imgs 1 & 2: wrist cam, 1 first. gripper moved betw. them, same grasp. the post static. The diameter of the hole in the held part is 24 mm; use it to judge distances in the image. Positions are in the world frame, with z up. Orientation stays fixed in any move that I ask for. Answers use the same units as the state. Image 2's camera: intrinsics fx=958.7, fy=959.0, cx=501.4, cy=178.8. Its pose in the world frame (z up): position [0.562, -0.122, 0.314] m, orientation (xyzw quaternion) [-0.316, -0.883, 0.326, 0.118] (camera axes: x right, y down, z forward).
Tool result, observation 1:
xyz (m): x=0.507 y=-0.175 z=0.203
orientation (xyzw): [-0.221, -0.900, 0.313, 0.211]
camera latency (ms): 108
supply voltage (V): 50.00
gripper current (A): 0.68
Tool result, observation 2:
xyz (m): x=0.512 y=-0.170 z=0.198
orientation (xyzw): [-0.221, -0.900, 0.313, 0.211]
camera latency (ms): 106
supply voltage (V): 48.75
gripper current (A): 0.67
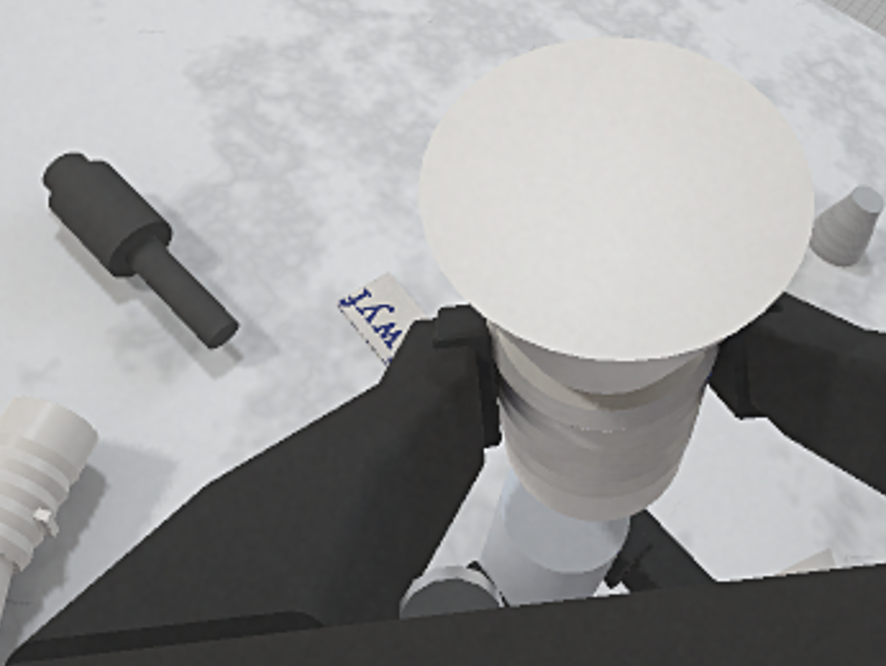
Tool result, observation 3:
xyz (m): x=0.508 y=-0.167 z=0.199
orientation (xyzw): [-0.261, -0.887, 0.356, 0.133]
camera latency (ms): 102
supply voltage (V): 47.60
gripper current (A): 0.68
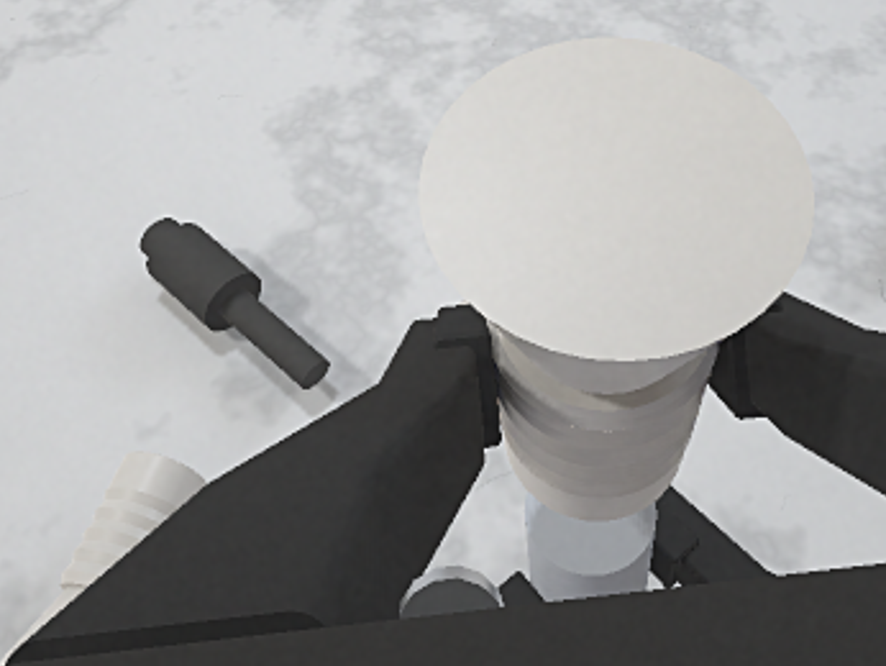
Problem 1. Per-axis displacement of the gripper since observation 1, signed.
x=0.001 y=0.008 z=-0.004

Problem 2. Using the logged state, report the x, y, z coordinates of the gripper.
x=0.508 y=-0.167 z=0.199

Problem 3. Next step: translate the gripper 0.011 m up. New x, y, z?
x=0.508 y=-0.167 z=0.210
